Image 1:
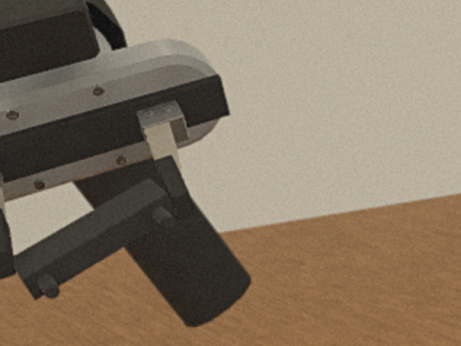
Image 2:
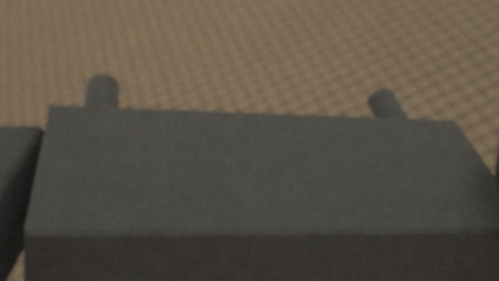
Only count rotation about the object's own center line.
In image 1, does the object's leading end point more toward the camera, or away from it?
toward

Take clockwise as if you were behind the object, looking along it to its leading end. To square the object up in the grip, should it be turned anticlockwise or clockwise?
anticlockwise

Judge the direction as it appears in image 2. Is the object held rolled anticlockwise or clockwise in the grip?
clockwise

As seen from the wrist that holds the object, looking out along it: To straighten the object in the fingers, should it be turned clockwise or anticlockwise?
anticlockwise

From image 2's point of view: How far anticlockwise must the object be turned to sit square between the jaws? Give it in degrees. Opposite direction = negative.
10.0
